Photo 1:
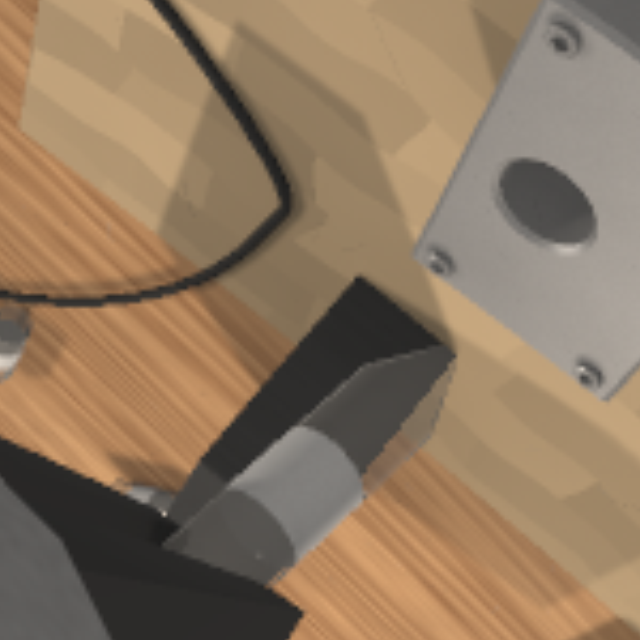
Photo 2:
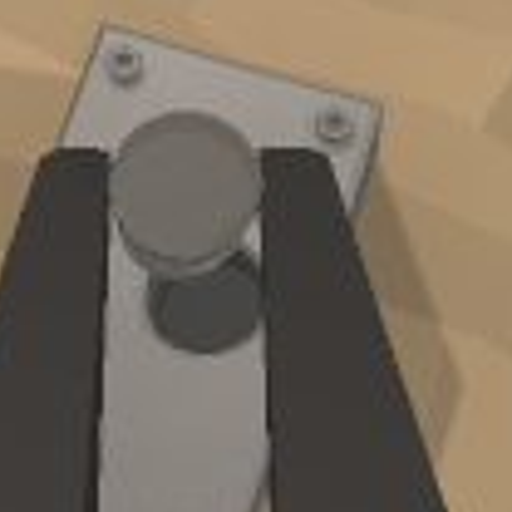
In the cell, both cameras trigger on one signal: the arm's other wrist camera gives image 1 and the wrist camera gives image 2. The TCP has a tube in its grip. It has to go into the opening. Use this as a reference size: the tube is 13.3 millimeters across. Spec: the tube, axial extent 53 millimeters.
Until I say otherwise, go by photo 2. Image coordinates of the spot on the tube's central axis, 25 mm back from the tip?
[180, 212]
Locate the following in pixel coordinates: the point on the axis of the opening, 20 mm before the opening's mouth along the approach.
[193, 273]
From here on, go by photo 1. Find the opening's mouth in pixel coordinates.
[543, 206]
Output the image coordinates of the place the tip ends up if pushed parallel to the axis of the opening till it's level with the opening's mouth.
[549, 227]
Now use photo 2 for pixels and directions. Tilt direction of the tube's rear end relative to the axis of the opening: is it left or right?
Right
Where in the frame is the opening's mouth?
[204, 295]
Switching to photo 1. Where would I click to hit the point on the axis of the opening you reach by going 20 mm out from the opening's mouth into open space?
[474, 292]
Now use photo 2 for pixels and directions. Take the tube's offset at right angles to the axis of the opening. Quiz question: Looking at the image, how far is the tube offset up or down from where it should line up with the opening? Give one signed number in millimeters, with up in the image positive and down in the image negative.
+3.8 mm
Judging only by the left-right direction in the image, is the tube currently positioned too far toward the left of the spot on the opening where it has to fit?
Yes
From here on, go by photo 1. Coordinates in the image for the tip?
[447, 355]
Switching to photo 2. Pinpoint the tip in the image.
[177, 230]
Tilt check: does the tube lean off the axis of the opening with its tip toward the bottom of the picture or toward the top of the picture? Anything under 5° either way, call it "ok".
Up
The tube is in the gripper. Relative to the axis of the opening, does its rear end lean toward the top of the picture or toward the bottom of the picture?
Down
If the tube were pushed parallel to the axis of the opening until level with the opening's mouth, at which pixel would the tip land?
[195, 268]
